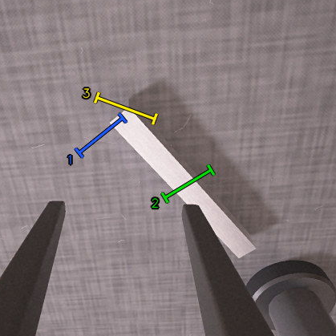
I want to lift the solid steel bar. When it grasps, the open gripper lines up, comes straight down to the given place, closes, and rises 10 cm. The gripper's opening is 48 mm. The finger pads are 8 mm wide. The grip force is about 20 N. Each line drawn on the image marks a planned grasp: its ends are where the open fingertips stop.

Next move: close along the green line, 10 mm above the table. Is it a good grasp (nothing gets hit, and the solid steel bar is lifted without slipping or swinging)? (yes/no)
yes
